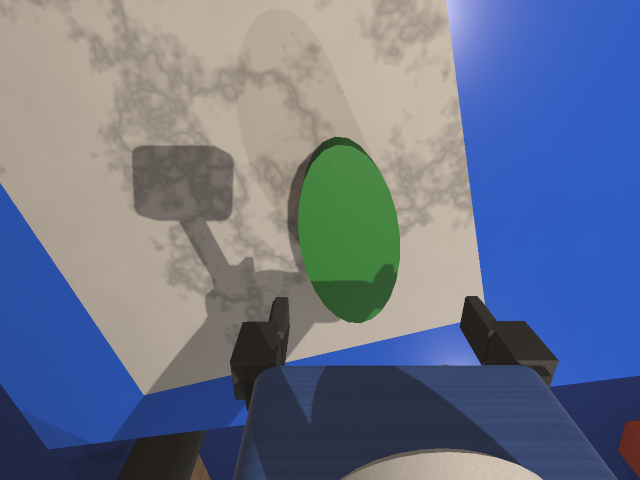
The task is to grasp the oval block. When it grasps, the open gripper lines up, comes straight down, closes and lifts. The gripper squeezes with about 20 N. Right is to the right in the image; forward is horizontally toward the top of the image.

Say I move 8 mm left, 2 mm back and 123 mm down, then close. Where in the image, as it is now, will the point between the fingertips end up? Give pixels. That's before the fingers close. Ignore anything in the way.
(344, 226)

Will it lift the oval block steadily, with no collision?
Yes.
